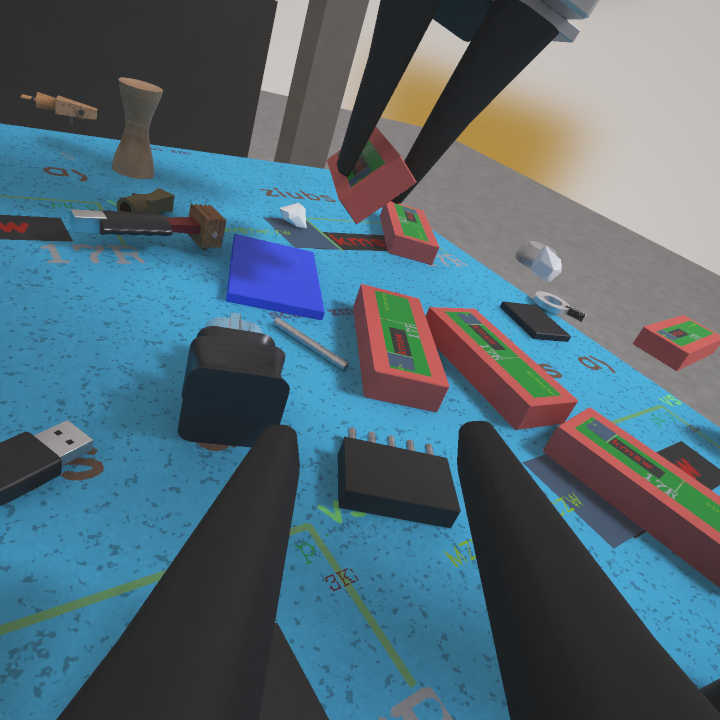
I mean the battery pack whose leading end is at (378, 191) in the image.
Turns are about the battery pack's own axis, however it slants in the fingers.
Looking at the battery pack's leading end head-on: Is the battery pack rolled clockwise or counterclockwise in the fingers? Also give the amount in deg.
clockwise, 27°
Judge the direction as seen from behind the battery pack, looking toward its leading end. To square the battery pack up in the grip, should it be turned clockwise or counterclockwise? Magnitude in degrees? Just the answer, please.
clockwise, 27°
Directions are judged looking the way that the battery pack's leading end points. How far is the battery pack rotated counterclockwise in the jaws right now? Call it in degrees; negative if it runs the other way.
27
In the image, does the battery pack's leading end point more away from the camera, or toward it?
toward
